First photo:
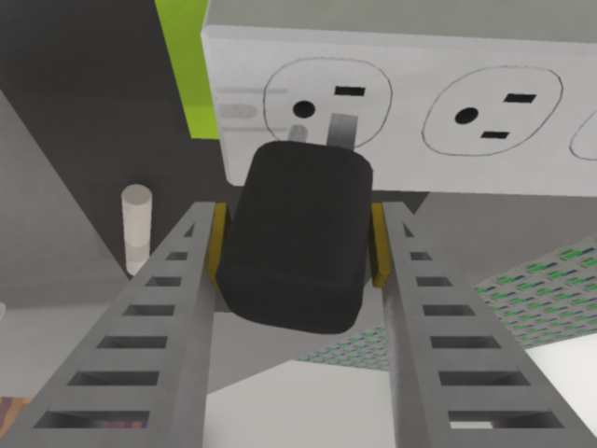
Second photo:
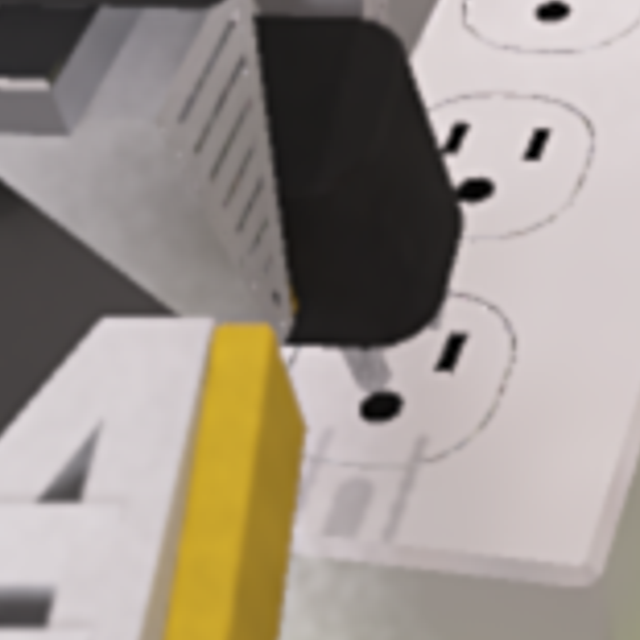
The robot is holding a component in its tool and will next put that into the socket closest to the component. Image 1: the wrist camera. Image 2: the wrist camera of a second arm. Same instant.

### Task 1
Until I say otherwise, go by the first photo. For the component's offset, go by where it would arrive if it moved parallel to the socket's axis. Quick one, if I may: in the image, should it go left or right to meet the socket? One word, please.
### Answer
right

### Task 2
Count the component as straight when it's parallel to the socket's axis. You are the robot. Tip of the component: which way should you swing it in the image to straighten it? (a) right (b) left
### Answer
b

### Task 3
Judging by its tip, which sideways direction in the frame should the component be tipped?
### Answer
Left

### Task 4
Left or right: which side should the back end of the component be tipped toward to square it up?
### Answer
Right

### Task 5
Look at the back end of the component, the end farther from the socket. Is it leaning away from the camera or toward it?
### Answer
Toward it

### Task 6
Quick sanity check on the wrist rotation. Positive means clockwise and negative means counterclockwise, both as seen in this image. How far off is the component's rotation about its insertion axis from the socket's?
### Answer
-3°

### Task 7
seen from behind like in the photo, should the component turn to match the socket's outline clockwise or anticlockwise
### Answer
clockwise

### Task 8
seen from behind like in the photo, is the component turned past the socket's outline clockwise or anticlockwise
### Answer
anticlockwise
